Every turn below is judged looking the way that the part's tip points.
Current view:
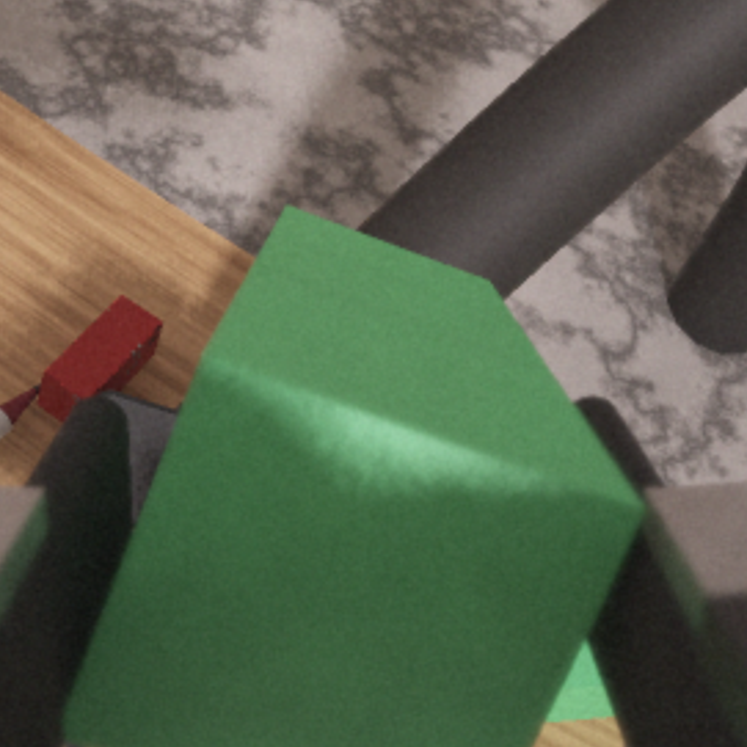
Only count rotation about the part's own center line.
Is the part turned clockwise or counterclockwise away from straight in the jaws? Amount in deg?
21 deg clockwise

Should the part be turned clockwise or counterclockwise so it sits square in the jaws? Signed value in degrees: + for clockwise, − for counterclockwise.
-21
